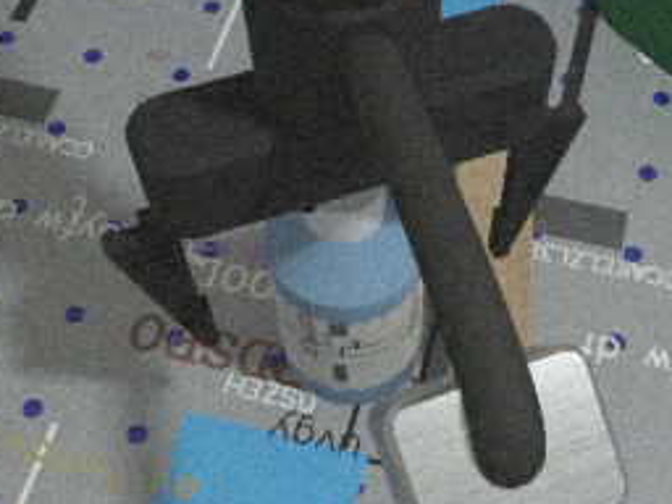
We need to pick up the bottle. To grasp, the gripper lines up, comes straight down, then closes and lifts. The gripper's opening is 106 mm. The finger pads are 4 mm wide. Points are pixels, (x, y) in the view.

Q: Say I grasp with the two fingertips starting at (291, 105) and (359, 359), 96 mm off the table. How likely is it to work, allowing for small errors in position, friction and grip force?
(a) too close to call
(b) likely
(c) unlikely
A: a
